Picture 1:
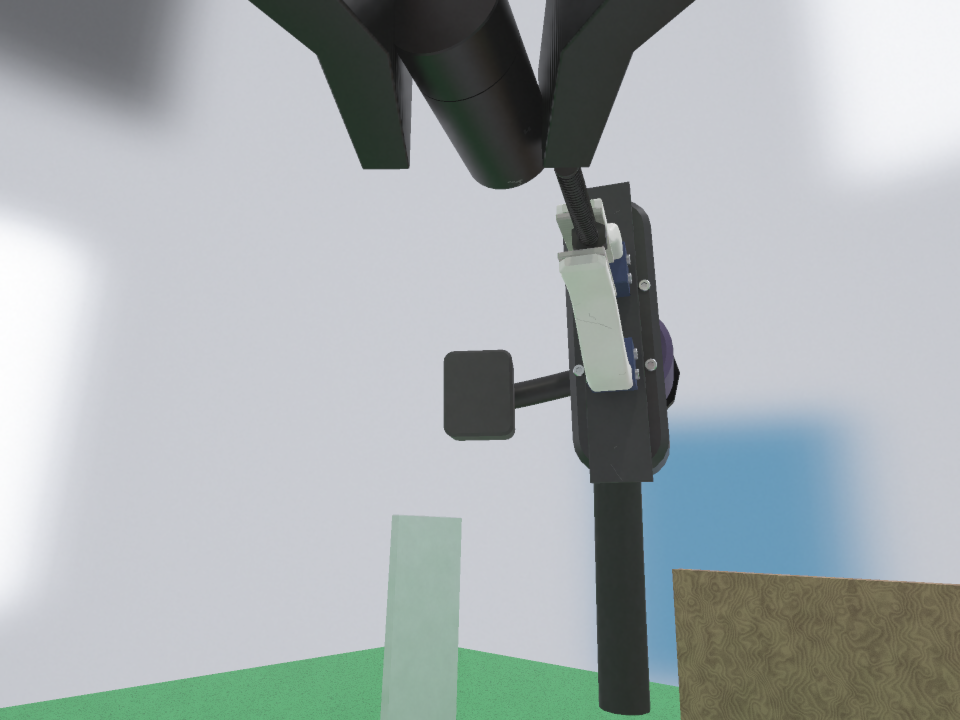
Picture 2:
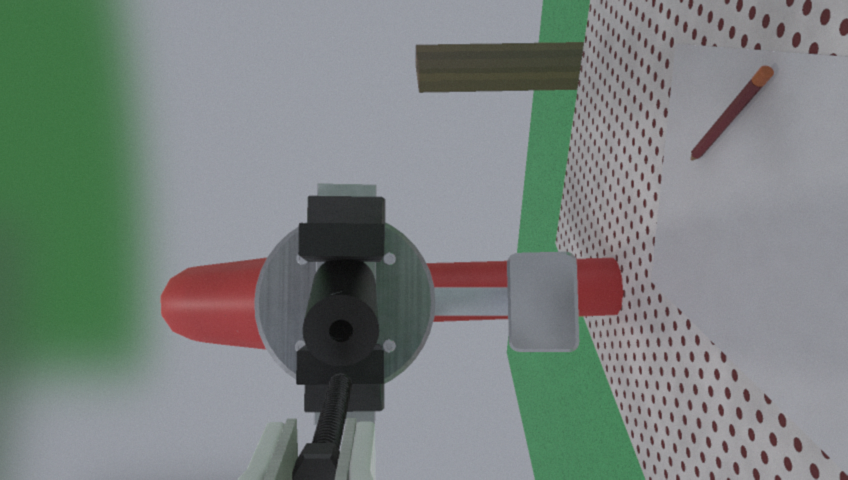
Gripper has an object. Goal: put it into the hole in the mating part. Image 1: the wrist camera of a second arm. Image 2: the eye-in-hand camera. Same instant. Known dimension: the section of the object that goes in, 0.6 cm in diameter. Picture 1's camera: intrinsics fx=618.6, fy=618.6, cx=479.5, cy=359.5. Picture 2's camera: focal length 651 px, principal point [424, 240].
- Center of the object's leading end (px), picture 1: [566, 165]
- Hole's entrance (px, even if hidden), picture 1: [510, 148]
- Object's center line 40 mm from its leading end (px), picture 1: [589, 239]
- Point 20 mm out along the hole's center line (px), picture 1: [533, 198]
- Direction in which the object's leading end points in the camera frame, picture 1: [-0.29, -0.24, -0.93]
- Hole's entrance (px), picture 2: [341, 331]
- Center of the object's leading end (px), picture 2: [340, 383]
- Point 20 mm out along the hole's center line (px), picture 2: [338, 363]
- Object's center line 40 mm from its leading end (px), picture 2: [319, 471]
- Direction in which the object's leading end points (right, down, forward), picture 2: [-0.02, -0.20, 0.98]
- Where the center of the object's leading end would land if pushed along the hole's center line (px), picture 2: [341, 367]
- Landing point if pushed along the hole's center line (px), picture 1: [557, 138]
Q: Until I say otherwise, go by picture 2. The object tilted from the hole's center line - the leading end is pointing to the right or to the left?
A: Right
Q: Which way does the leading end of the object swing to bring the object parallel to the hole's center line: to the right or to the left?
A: Left
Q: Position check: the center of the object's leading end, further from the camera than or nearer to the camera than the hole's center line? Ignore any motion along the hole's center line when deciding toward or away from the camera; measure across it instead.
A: Further
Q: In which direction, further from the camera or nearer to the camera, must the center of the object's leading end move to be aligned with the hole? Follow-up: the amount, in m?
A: Nearer, 0.010 m
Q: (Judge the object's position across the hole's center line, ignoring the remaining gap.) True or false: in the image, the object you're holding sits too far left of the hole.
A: False
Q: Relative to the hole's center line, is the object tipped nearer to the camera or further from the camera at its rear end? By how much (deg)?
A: Nearer, 2°
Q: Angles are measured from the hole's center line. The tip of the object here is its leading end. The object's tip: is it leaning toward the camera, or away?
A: away
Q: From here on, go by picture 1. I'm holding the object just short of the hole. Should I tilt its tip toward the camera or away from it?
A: Away from the camera.
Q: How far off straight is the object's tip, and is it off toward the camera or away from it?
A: 5°, toward the camera
